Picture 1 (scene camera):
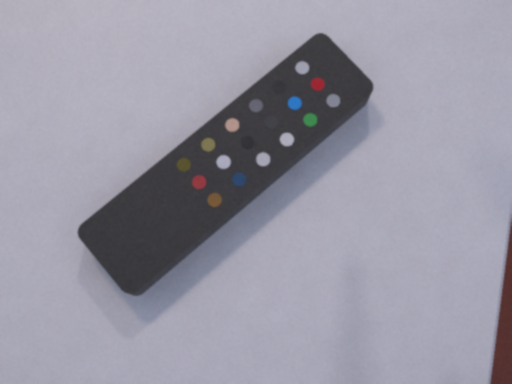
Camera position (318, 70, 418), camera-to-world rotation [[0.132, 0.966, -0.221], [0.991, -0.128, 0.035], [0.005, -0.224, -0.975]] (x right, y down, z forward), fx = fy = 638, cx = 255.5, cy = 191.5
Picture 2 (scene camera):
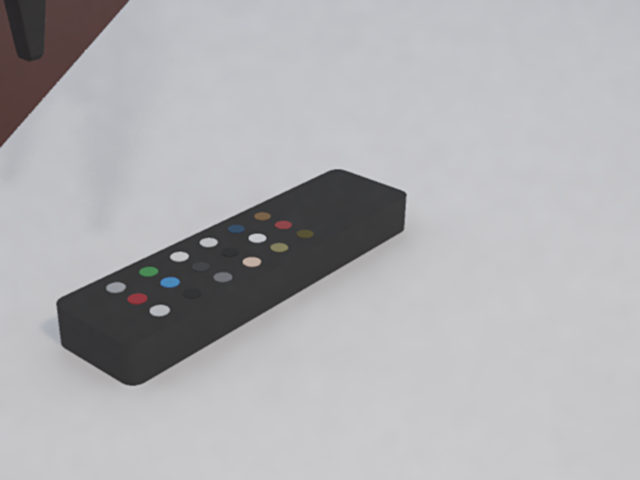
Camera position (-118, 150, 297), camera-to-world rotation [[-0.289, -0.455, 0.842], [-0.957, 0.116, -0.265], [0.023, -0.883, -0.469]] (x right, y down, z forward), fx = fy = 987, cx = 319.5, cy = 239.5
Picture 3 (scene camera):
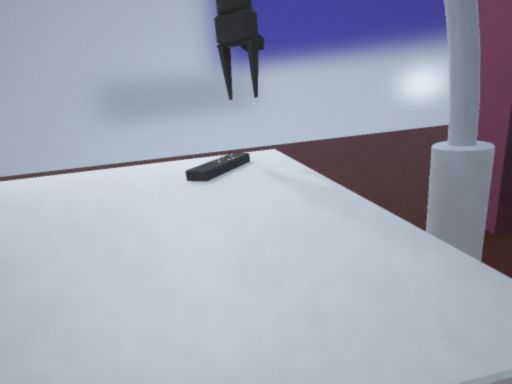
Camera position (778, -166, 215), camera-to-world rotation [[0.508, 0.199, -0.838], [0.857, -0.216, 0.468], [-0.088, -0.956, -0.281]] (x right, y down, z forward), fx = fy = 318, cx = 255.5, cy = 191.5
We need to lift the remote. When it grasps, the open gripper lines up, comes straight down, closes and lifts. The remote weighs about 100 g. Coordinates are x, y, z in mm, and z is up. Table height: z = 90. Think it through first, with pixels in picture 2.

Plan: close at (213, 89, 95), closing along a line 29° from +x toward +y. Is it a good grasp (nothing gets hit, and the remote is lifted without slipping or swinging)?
Open fingertips: (169, 267) and (259, 318)
Their height above the table: 5 mm
Way in: clear.
The fingers overlap it by 13 mm from their tips.
Width at the pads: 43 mm
Once gripped, the pads press on it about 5° from head-on.
Weight: about 100 g
Center of mass: (250, 260), 24 mm horizontally from the middle of where it's gripped
The pads can hold that.
Answer: Yes.
